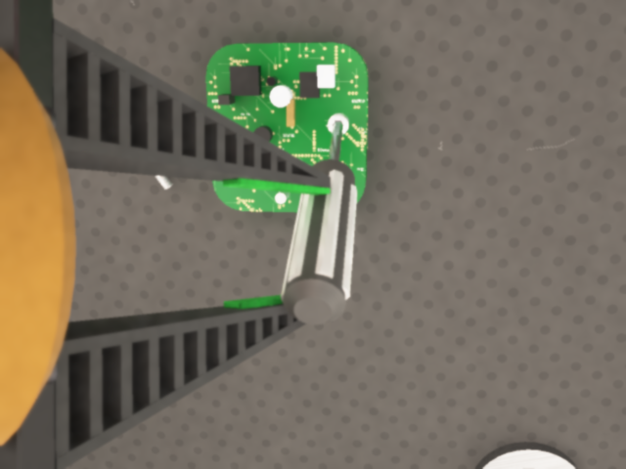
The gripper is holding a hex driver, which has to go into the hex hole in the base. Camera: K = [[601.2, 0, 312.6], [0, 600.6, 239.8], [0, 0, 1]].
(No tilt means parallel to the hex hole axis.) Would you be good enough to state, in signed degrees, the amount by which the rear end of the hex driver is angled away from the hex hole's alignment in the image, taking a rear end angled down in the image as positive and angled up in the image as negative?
+21°
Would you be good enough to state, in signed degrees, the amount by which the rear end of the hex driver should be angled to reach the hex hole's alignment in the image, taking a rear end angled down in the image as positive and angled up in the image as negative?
-21°
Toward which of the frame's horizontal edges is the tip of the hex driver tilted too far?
Toward the top edge
